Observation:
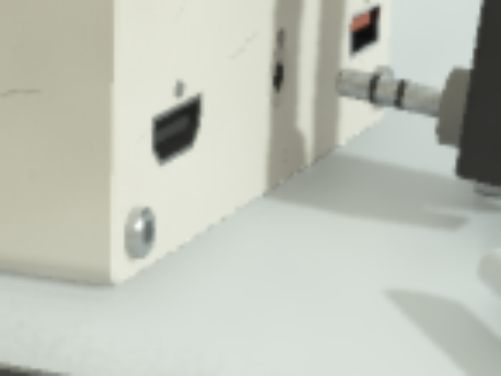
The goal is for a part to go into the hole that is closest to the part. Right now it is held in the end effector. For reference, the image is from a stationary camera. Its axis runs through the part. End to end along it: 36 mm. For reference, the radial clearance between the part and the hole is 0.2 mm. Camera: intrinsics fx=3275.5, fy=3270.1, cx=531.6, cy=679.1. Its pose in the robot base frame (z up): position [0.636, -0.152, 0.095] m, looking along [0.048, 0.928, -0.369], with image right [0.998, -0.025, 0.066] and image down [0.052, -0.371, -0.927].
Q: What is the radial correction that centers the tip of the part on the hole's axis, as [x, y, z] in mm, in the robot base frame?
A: [-0.4, -1.3, -0.1]
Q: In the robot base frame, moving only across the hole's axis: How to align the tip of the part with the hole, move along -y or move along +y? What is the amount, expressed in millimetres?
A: 1 mm -y
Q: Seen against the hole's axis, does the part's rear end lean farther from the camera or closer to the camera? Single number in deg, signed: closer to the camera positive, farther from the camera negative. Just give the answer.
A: -1
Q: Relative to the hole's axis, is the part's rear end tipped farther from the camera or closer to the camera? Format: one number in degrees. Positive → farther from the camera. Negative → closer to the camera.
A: 1
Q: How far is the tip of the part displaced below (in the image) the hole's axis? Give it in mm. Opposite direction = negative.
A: 0
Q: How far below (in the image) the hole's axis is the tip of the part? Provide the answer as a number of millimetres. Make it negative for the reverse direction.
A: 0
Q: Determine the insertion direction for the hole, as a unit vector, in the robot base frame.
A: [-0.96, 0.28, 0.00]
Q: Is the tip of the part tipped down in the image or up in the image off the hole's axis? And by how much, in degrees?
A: 6° up
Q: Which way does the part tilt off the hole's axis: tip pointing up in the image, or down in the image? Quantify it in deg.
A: 6° up
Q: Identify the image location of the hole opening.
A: (278, 76)
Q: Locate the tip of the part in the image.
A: (339, 80)
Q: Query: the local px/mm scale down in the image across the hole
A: 8.3
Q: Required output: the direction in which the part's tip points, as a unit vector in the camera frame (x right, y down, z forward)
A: [-0.95, -0.25, 0.18]
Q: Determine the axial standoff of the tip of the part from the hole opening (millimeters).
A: 7
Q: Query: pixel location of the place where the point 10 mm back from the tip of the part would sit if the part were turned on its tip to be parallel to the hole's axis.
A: (418, 90)
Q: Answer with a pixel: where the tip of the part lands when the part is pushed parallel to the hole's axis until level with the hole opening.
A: (281, 73)
